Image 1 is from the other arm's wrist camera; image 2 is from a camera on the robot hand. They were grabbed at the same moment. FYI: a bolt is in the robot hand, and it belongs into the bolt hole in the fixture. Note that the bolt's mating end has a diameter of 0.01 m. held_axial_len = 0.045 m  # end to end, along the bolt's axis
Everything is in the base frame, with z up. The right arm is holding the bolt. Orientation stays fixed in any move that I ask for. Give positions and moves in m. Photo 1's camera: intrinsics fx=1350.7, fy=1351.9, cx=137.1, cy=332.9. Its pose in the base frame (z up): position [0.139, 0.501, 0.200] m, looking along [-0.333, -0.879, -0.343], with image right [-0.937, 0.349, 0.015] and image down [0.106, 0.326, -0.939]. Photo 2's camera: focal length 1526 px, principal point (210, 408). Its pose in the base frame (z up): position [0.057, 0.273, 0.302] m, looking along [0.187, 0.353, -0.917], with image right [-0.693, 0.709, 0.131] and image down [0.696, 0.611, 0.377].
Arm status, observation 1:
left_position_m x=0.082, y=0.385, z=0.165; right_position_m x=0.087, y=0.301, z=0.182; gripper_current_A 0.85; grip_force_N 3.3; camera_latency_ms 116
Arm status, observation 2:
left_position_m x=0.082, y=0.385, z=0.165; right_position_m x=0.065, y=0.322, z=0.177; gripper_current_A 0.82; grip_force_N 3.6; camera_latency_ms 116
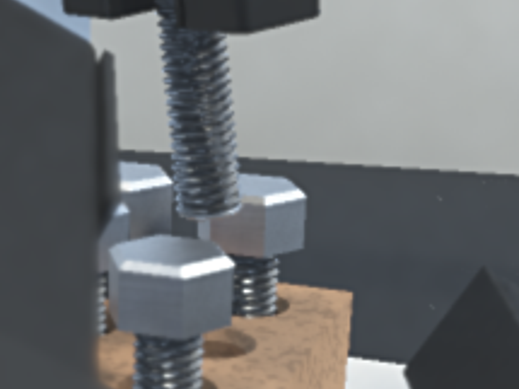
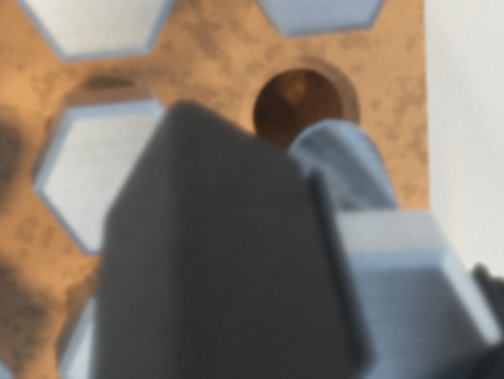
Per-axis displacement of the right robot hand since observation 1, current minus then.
x=-0.022, y=0.021, z=-0.005
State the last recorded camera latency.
116 ms
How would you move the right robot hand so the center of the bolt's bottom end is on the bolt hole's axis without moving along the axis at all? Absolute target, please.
x=0.064, y=0.322, z=0.177
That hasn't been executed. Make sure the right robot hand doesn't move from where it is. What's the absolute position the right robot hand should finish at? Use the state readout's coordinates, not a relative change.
x=0.065, y=0.322, z=0.177
